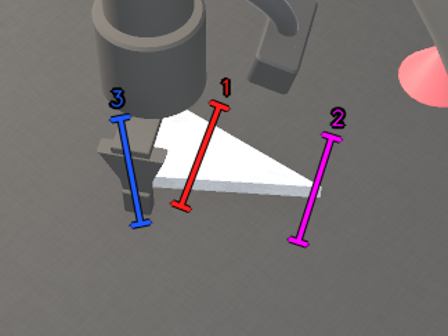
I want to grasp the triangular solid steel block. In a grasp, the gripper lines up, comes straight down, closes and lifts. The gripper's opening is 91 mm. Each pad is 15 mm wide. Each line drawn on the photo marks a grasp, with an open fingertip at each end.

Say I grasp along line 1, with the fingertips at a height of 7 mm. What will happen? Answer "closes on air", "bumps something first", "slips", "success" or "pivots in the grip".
success
